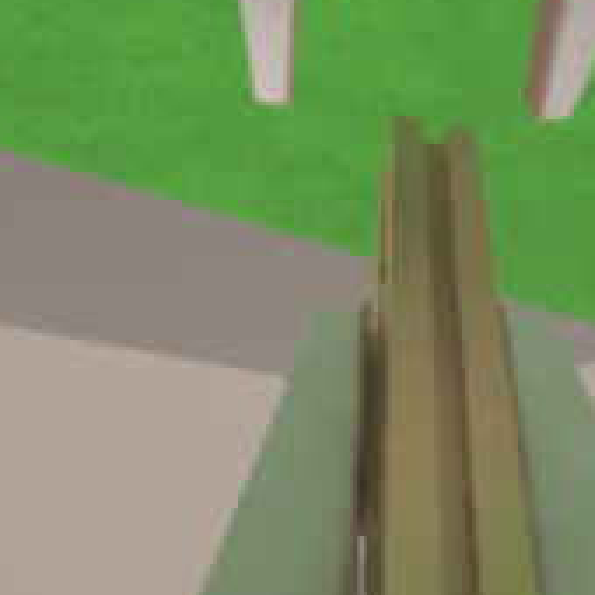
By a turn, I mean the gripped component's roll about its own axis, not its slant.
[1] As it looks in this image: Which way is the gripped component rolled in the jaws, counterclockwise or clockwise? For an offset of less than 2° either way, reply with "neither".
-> Clockwise
